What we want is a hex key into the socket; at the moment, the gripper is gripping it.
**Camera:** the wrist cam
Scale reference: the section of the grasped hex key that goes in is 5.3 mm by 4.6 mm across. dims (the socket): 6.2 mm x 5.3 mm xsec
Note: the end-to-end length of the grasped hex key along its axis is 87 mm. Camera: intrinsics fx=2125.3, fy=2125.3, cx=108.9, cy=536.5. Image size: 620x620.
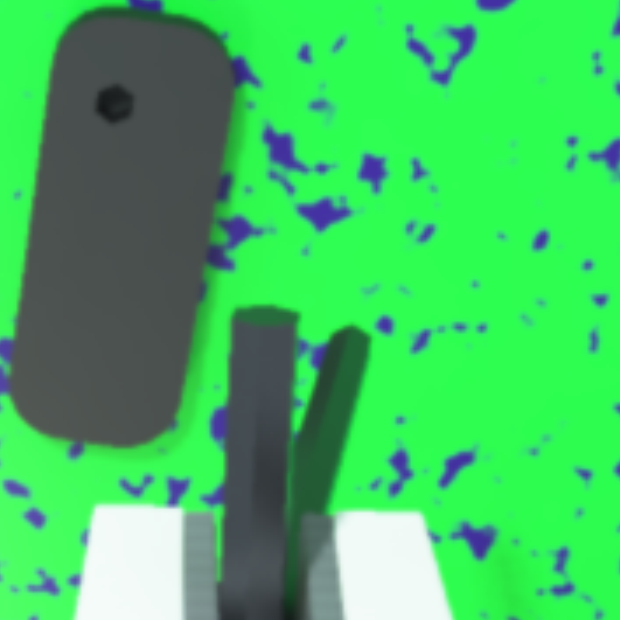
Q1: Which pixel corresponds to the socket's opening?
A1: [114, 104]
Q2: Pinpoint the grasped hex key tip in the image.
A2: [351, 344]
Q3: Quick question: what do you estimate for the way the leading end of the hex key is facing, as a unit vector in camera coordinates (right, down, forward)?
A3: [0.19, -0.39, 0.90]
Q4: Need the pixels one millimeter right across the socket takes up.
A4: 6.8
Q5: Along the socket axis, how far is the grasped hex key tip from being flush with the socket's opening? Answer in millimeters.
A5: Unclear when looking along the axis: about 79 to 112 mm. A side view would settle it.
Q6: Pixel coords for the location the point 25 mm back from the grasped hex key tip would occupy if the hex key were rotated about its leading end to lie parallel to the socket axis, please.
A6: [371, 432]
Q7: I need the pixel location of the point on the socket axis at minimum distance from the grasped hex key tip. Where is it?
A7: [97, 303]
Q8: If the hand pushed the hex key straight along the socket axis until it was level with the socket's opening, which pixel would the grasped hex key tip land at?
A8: [303, 136]
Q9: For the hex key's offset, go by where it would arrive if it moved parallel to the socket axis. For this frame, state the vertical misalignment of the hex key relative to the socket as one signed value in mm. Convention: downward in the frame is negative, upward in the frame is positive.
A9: -4.6 mm
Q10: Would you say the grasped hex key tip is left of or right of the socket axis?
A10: right
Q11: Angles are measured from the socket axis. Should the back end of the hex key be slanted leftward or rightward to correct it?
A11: It should be slanted rightward.
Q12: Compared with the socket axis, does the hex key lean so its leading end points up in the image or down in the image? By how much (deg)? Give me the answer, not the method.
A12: 2 degrees down
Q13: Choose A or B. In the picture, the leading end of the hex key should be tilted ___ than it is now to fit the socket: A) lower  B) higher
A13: B
